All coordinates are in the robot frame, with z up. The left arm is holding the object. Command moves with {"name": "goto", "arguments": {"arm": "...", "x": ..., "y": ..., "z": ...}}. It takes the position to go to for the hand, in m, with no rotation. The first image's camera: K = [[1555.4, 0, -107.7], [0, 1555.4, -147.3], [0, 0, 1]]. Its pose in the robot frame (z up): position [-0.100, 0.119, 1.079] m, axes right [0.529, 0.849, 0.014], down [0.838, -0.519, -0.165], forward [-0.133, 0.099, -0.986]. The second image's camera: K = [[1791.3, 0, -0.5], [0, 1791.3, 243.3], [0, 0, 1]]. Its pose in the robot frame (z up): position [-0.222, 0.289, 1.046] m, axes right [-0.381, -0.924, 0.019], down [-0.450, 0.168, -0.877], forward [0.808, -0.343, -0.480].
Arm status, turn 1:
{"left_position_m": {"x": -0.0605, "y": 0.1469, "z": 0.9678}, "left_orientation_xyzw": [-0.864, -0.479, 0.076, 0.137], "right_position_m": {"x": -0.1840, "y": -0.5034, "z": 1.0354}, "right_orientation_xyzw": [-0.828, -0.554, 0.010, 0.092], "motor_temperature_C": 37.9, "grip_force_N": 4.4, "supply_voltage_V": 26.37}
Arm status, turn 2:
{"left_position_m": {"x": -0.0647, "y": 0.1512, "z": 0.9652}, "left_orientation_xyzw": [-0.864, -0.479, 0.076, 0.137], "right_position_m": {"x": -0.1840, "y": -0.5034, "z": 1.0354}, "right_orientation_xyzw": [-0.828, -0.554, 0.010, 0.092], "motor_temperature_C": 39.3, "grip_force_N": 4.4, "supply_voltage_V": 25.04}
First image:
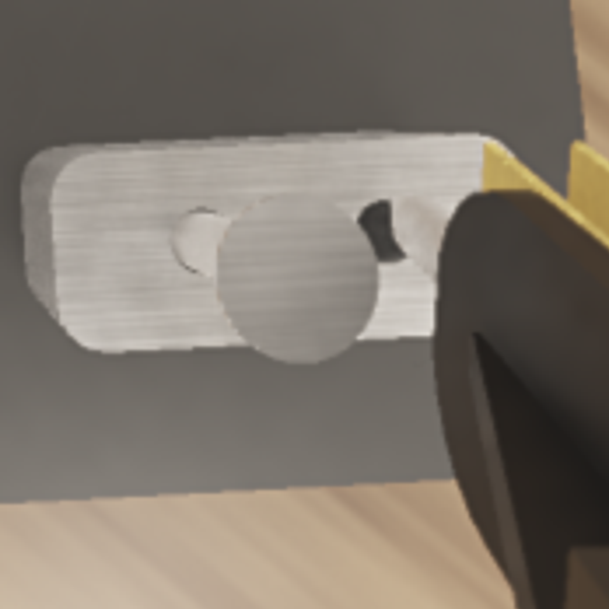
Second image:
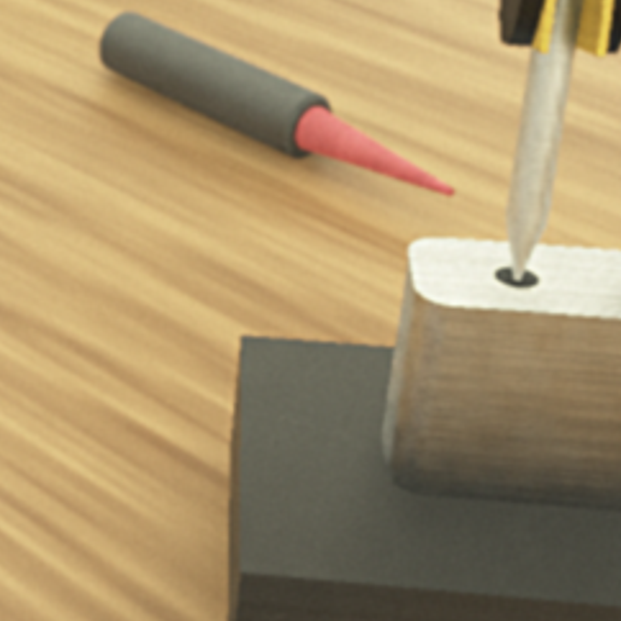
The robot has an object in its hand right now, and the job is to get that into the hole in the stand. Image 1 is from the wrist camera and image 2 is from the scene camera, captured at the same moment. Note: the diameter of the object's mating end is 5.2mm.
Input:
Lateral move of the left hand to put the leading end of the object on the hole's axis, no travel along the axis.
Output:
{"name": "goto", "arguments": {"arm": "left", "x": -0.0623, "y": 0.1492, "z": 0.9652}}
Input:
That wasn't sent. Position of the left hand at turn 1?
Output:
{"x": -0.0605, "y": 0.1469, "z": 0.9678}
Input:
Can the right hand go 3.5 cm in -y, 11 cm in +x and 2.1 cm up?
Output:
{"name": "goto", "arguments": {"arm": "right", "x": -0.0740, "y": -0.5384, "z": 1.0564}}
